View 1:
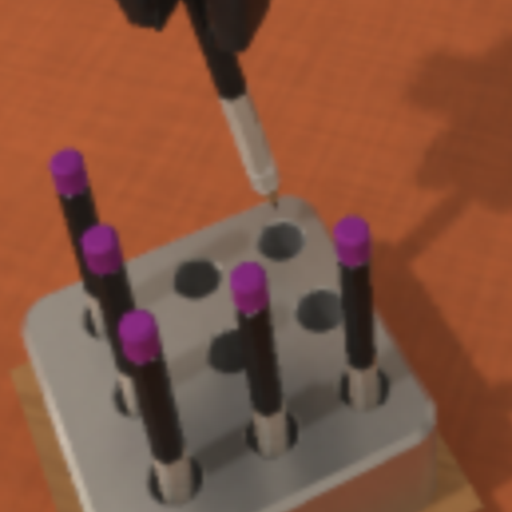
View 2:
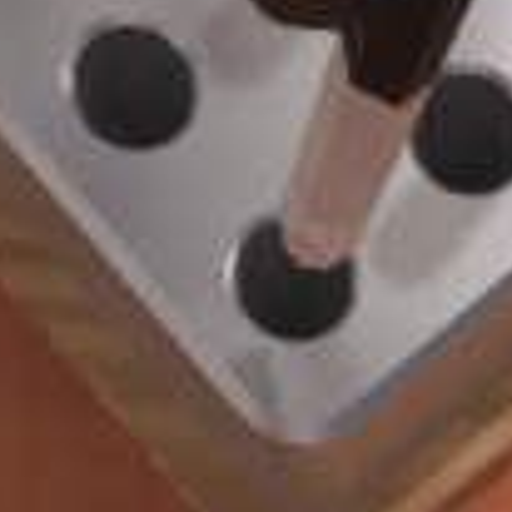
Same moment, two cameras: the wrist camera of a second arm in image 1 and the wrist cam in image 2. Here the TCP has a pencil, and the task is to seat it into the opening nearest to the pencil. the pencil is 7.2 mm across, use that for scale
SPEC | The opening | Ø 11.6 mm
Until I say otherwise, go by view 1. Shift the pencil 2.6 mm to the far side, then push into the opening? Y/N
No. That move goes the wrong way. Tilt the pencil's rear end 9° right and 4° to the near side, pivoting on its lower end. Move the pencil 2.6 mm to the near side. Then slide it straight in.
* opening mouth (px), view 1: [281, 239]
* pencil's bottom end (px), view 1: [275, 207]
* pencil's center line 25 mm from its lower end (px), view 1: [250, 137]
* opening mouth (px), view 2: [293, 277]
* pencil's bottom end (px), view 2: [303, 264]
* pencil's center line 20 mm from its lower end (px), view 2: [339, 175]
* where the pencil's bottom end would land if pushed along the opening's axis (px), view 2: [306, 302]
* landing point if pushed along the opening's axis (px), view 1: [279, 231]
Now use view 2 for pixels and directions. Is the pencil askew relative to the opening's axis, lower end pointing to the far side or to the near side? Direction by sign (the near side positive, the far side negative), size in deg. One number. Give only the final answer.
-1
